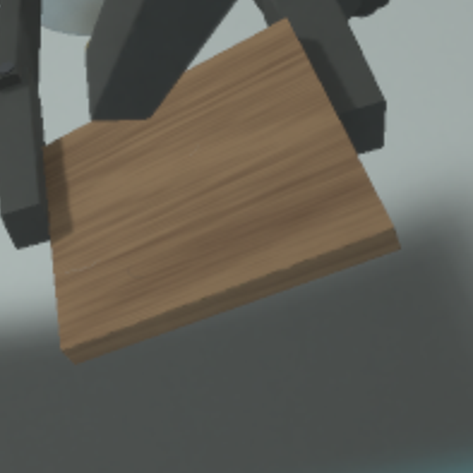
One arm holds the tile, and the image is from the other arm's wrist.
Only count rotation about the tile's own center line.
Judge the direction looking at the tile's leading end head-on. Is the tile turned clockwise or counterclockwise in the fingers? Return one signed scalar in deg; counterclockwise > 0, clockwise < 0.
12.1
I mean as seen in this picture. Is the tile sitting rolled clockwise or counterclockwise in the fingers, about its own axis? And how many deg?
12.1 deg counterclockwise
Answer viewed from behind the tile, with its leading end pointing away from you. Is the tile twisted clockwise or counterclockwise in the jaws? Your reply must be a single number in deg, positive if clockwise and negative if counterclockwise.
12.1
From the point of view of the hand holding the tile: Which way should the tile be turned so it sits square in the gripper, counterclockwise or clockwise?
counterclockwise
